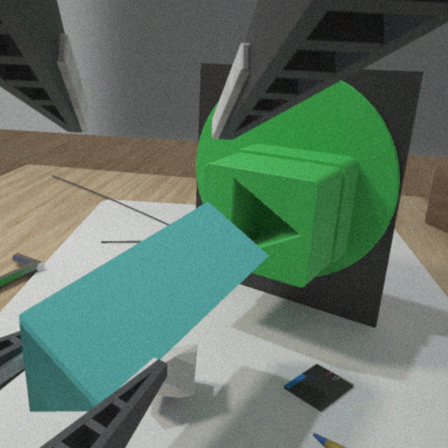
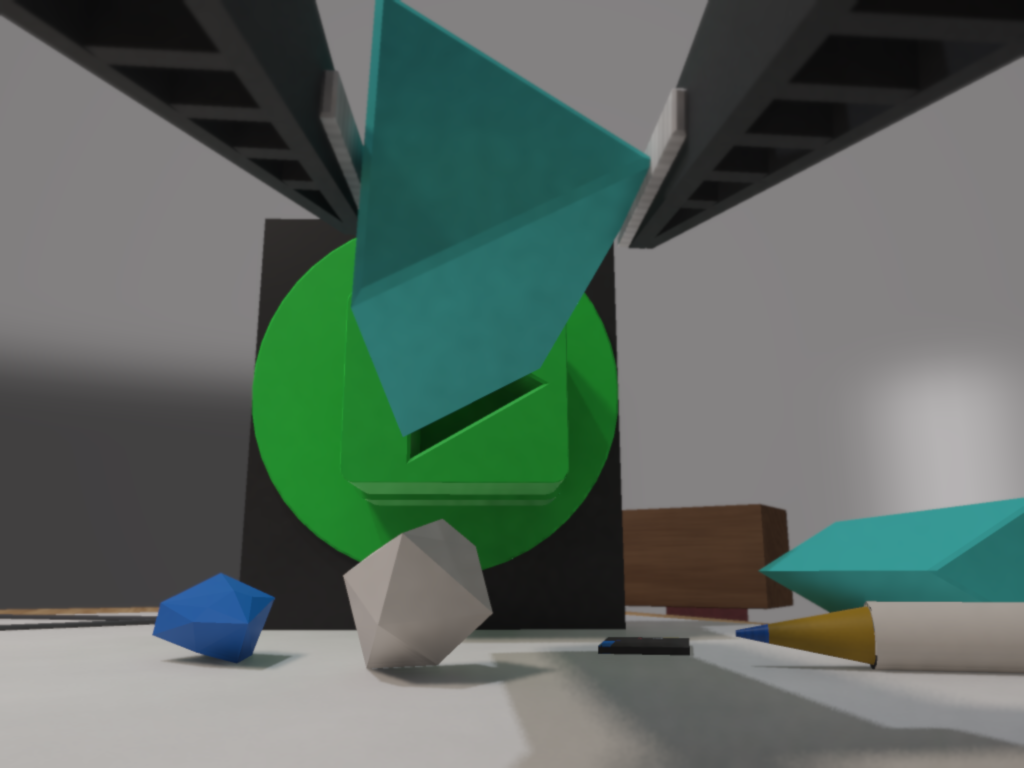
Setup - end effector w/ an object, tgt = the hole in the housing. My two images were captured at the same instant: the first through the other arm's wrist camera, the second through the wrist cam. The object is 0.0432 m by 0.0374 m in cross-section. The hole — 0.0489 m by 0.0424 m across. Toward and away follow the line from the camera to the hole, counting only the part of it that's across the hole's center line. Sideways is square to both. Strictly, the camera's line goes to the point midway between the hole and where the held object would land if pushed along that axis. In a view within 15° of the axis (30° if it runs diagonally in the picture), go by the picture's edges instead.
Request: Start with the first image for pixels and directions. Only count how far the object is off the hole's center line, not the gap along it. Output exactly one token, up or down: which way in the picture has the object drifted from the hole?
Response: down

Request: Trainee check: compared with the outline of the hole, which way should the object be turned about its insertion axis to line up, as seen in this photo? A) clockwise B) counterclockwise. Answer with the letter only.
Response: B

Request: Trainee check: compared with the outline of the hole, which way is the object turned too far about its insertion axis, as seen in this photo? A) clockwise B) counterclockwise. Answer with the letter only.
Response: A

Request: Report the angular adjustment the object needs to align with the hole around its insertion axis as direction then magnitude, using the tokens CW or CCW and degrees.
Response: CCW 2

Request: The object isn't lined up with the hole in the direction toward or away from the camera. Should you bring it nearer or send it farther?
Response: Nearer

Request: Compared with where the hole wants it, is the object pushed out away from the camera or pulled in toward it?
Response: Pushed out

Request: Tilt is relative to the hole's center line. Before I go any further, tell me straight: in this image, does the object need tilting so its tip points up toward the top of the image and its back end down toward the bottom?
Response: No
